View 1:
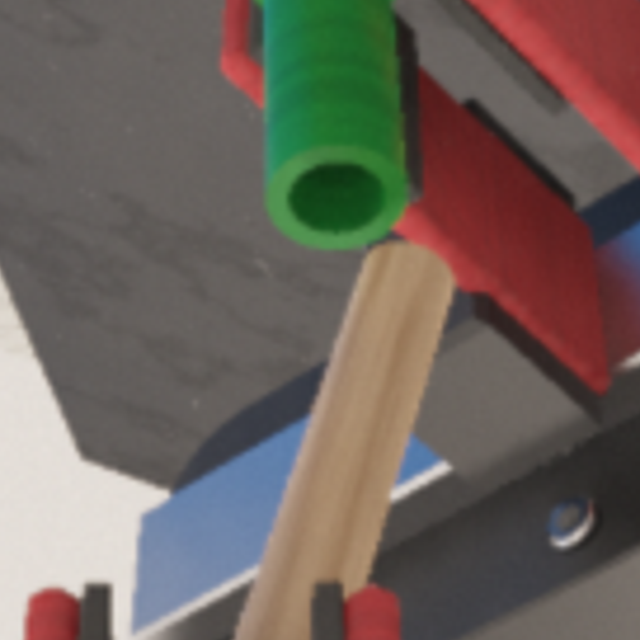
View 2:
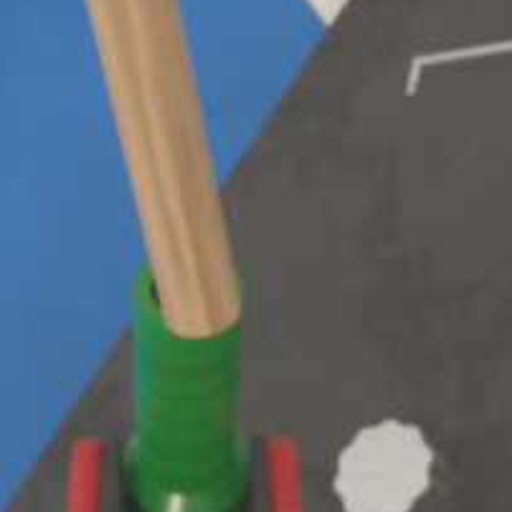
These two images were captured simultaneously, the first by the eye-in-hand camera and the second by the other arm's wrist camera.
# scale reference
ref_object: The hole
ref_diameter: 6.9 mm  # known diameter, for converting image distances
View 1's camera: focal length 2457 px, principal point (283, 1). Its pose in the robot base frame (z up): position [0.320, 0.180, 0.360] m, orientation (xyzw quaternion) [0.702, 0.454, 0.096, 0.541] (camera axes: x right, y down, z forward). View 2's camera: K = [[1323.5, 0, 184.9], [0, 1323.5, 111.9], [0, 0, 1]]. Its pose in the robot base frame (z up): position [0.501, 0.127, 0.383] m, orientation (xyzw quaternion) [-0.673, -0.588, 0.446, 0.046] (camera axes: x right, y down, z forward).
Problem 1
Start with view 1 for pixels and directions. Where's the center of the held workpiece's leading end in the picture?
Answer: (408, 276)
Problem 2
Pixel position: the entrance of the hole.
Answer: (336, 198)
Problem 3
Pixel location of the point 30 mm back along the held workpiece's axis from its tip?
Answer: (300, 611)
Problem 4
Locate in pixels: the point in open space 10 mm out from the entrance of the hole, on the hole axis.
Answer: (341, 301)
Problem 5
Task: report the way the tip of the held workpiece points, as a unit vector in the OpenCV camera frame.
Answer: [0.26, -0.58, 0.77]
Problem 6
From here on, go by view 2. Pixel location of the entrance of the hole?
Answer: (188, 288)
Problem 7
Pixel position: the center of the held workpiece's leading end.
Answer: (202, 312)
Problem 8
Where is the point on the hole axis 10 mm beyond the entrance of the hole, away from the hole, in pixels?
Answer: (189, 207)
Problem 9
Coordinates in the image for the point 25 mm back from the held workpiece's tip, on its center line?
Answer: (143, 47)
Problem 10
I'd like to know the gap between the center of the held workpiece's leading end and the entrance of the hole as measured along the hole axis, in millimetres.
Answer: 3.8 mm
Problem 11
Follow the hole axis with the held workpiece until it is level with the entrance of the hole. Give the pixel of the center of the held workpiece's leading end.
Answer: (202, 342)
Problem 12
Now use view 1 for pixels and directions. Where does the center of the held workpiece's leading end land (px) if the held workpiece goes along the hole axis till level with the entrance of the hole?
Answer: (405, 238)
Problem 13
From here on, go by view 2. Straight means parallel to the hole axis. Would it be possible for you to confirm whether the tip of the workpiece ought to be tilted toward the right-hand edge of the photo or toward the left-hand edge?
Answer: It ought to be tilted toward the left-hand edge.
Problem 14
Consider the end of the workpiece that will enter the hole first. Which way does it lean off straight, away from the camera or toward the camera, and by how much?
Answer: Toward the camera, 11°
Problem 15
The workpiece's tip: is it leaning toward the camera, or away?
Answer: toward
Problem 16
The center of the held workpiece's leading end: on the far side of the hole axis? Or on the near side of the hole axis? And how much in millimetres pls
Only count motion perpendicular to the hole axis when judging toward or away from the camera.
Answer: Near side, 6.1 mm
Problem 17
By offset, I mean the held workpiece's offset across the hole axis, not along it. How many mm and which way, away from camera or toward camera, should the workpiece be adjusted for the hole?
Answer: 6.1 mm away from the camera.
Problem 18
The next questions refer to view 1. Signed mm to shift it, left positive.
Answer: 4.6 mm
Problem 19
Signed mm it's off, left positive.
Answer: -4.6 mm
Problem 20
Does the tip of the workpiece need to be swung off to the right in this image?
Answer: No.
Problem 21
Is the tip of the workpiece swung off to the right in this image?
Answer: Yes.
